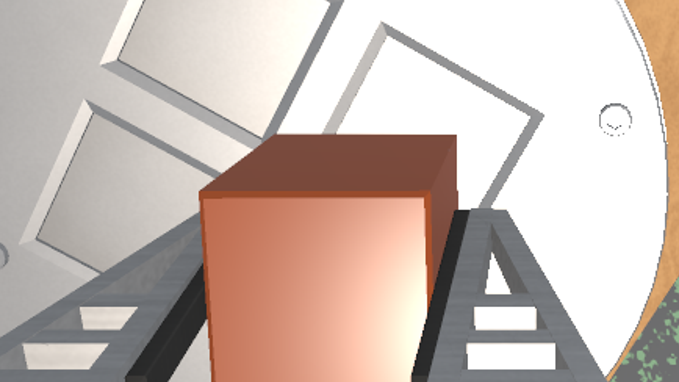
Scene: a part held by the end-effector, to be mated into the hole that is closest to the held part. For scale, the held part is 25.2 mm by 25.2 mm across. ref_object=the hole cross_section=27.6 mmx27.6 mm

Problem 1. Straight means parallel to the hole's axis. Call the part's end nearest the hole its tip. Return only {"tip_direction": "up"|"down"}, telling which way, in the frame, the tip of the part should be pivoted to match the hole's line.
{"tip_direction": "up"}
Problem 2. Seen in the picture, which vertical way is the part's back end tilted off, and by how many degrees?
Up, 6°
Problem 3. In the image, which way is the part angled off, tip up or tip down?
Tip down
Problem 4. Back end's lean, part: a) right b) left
a
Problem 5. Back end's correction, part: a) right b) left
b
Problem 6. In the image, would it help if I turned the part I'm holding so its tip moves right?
Yes
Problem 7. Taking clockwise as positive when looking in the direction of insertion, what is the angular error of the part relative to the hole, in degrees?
-30°
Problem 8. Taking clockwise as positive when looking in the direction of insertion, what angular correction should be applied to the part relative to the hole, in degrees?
30°
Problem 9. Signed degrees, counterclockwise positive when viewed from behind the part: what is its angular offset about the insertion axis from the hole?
+30
